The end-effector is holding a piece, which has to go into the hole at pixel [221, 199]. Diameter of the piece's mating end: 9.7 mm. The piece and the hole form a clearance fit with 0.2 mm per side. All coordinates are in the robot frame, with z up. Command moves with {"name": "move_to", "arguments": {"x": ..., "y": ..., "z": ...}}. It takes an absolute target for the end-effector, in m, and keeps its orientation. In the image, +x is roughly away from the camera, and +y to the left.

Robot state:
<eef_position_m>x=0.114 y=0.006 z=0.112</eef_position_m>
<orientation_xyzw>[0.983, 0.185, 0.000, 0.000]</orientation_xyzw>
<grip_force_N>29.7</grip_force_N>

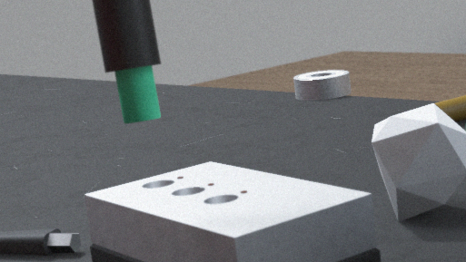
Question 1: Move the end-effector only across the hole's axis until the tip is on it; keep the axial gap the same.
{"name": "move_to", "arguments": {"x": 0.126, "y": -0.011, "z": 0.112}}
